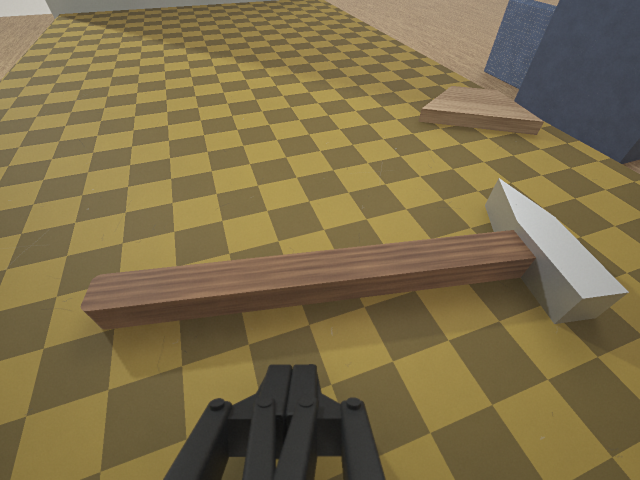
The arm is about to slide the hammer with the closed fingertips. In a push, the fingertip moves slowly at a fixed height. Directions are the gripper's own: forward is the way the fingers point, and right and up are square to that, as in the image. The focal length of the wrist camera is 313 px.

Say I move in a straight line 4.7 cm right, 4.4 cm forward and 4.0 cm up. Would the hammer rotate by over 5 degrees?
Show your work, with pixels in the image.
The push goes from (292, 381) to (385, 267).
In the image, it goes mostly up.
The center of mass is at (512, 255). Projected to the push's height, it's at (508, 261).
The push's line passes left of the center of mass.
Pushing up, left of the center of mass, turns it clockwise.
Answer: Yes

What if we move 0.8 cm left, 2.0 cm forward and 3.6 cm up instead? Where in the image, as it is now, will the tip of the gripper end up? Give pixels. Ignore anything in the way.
(278, 285)

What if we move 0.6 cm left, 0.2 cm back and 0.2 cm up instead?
(277, 379)
